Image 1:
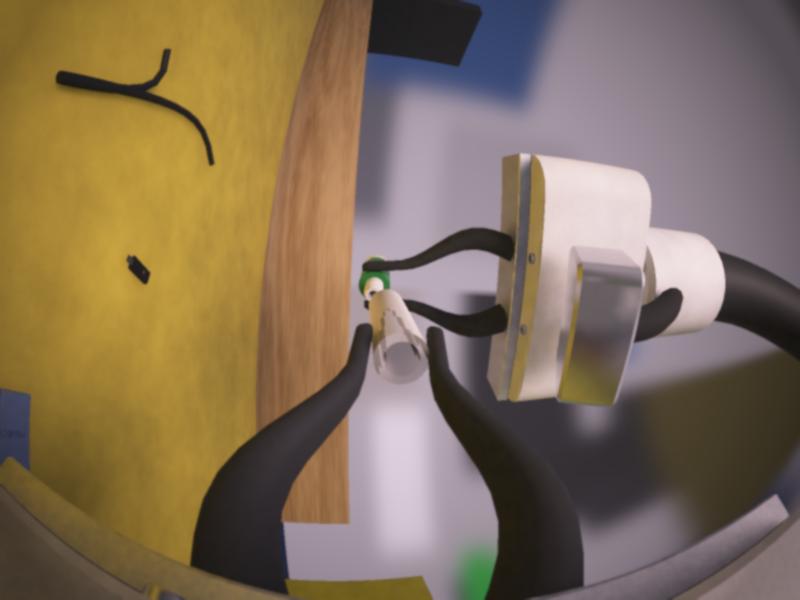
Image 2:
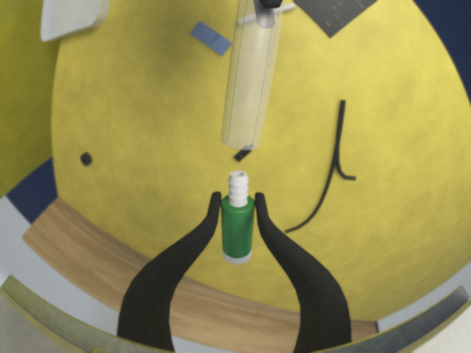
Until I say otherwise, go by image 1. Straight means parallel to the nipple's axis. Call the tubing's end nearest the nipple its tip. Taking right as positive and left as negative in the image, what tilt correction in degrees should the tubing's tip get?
4°
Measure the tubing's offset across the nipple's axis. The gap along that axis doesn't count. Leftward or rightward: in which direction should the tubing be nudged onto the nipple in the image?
Leftward
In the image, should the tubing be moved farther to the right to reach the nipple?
No
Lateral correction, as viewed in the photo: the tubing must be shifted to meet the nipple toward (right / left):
Left
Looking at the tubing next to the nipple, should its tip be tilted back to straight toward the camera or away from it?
Its tip should be tilted back toward the camera.
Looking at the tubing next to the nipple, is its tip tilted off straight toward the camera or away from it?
Its tip is tilted off away from the camera.
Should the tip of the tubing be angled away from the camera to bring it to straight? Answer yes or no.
no
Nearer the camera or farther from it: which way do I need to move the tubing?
Farther from it.
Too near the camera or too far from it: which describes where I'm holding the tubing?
Too near the camera.
